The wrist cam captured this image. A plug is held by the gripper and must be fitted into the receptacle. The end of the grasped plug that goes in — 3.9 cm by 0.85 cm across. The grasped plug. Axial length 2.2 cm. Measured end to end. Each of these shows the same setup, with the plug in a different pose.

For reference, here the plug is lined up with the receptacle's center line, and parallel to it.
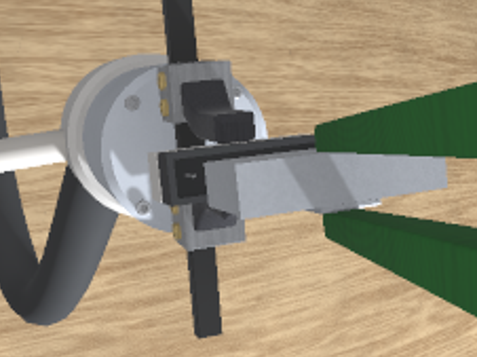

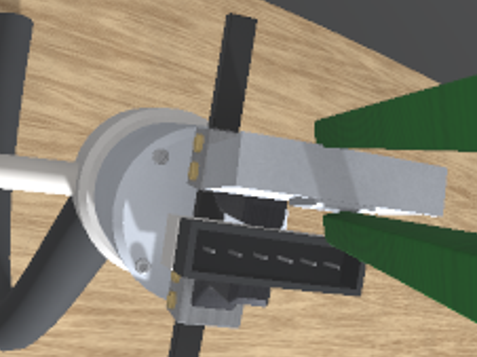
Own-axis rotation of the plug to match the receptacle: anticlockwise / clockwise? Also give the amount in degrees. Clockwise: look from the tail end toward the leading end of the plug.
Clockwise, 1°
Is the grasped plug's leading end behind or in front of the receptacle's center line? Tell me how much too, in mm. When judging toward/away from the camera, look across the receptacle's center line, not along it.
In front, 5 mm
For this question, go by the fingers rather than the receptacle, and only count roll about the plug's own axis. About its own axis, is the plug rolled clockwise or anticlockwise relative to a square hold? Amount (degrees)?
Clockwise, 15°
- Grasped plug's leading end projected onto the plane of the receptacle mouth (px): (277, 179)
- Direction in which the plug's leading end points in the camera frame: [-0.21, 0.00, 0.98]

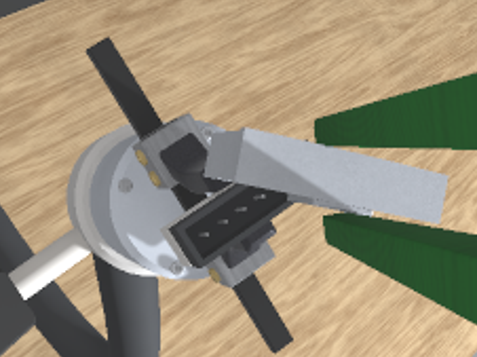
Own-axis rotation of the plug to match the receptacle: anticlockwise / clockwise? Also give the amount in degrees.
Anticlockwise, 43°
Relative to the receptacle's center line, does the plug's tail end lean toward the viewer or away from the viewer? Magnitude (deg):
0°
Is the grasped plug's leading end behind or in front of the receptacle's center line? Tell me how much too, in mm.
In front, 4 mm
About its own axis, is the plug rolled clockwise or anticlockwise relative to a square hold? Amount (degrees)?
Clockwise, 18°
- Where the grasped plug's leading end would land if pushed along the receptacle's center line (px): (239, 188)
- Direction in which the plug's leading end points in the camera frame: [-0.20, -0.08, 0.98]

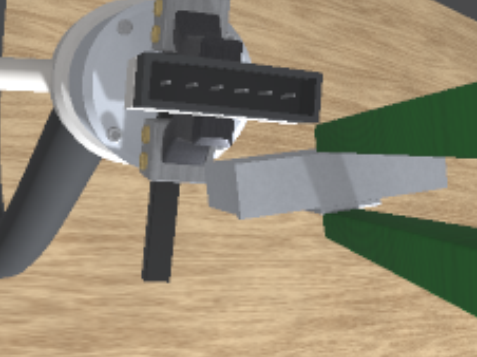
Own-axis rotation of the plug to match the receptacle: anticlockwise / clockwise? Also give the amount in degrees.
Clockwise, 11°
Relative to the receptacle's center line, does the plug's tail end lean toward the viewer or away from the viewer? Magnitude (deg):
Toward, 1°
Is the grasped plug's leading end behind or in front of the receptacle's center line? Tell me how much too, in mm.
Behind, 6 mm
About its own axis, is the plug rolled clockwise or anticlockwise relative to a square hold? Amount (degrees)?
0°
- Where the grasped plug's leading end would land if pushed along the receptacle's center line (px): (260, 165)
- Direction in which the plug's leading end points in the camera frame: [-0.20, -0.08, 0.98]

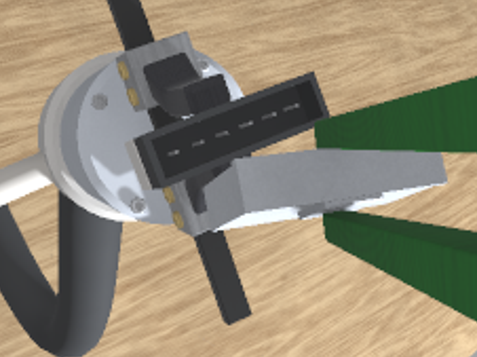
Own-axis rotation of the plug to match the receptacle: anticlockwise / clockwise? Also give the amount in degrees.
Anticlockwise, 14°
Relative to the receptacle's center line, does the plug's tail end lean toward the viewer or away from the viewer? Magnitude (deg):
Away, 2°
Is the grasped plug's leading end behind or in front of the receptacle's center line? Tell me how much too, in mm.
Behind, 5 mm
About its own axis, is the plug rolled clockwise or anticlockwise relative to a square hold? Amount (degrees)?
0°
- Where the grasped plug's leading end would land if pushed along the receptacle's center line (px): (271, 196)
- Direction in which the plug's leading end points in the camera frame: [-0.21, 0.18, 0.96]

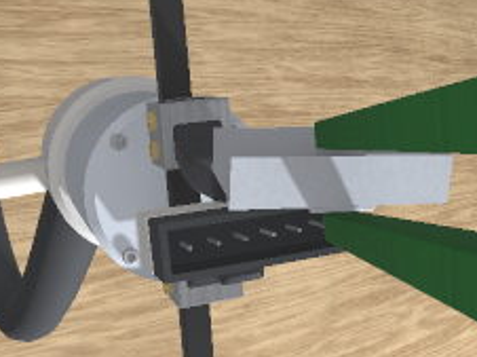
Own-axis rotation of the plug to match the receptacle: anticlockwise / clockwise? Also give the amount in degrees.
Anticlockwise, 5°
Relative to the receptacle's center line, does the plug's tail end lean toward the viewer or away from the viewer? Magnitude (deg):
Toward, 5°
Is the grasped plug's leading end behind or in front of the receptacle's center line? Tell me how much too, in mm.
Behind, 4 mm
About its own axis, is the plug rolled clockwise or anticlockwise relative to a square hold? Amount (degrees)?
Clockwise, 6°
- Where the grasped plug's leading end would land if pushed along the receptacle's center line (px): (299, 147)
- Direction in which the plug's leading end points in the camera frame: [-0.09, -0.34, 0.94]

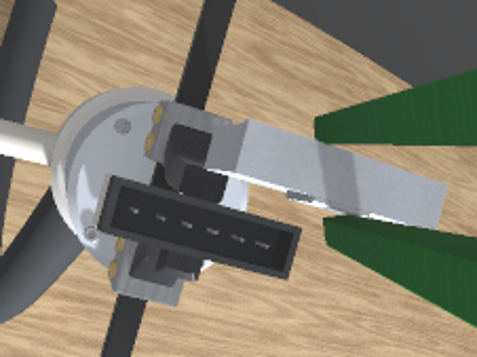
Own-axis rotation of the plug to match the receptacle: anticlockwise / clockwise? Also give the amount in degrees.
0°
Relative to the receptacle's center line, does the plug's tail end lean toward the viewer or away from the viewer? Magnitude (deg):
Away, 2°
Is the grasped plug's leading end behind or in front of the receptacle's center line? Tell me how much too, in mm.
Behind, 13 mm
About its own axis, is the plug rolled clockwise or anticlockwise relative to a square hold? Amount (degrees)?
Clockwise, 22°
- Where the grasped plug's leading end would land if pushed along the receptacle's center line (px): (278, 172)
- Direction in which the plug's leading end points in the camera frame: [-0.20, -0.08, 0.98]

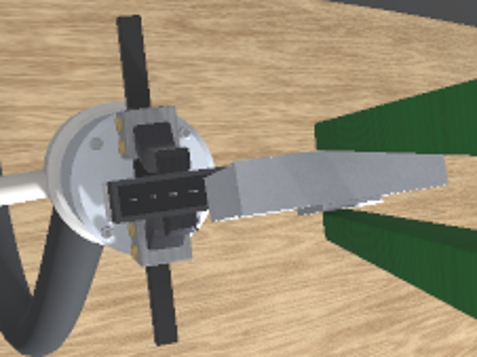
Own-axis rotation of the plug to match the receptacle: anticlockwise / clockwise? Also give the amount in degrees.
0°
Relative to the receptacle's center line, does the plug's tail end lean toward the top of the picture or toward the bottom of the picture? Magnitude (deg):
Up, 5°
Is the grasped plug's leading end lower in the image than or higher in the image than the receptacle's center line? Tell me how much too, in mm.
Higher, 1 mm
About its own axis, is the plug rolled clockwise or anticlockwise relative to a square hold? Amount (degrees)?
0°
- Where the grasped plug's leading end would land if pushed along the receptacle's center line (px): (210, 190)
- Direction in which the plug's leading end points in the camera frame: [-0.19, 0.08, 0.98]
